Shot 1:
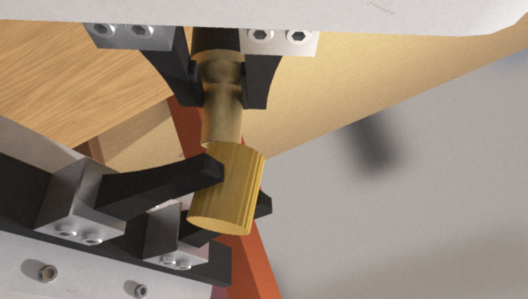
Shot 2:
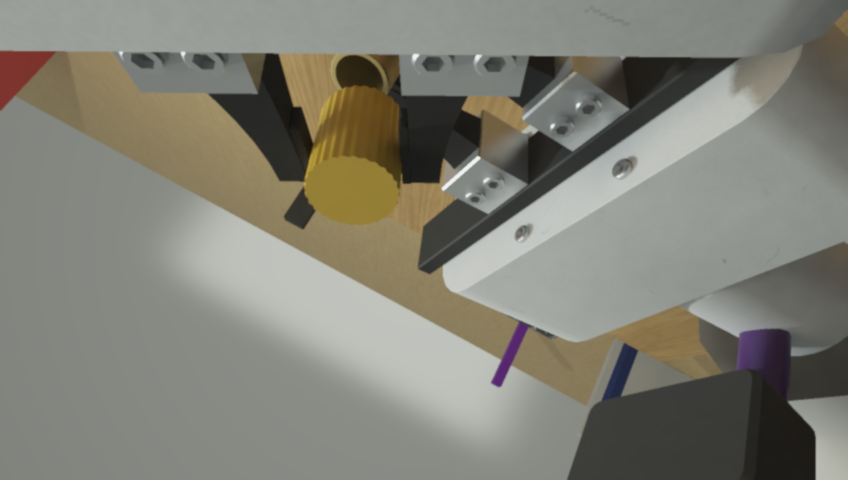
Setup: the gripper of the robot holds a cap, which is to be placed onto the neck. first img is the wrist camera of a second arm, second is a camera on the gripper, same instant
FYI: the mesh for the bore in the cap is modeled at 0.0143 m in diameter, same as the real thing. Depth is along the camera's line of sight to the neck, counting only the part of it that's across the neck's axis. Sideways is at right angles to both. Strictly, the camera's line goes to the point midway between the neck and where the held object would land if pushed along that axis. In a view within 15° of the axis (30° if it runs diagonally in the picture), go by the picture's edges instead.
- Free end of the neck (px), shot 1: (220, 146)
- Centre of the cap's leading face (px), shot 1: (236, 155)
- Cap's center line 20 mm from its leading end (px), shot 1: (220, 218)
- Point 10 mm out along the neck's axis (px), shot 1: (218, 176)
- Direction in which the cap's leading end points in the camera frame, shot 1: [0.19, -0.89, 0.42]
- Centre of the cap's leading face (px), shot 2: (362, 121)
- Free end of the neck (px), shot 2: (359, 78)
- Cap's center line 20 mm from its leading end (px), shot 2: (353, 185)
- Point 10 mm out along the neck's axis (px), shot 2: (340, 105)
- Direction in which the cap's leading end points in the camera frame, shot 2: [0.02, -0.75, 0.66]
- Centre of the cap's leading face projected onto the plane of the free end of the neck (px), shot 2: (369, 112)
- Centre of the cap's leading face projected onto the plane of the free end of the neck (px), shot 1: (236, 143)
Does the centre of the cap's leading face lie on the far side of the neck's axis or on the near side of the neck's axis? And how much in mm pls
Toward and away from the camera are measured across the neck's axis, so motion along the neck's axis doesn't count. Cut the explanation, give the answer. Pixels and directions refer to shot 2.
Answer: Far side, 6 mm
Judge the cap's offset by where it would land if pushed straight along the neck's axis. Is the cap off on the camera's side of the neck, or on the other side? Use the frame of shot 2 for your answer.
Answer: the other side
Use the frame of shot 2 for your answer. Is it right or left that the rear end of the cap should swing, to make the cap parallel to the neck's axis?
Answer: Left
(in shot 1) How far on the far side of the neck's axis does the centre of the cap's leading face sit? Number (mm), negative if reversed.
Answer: -6
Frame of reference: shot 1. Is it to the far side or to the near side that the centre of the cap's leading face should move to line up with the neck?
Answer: Far side
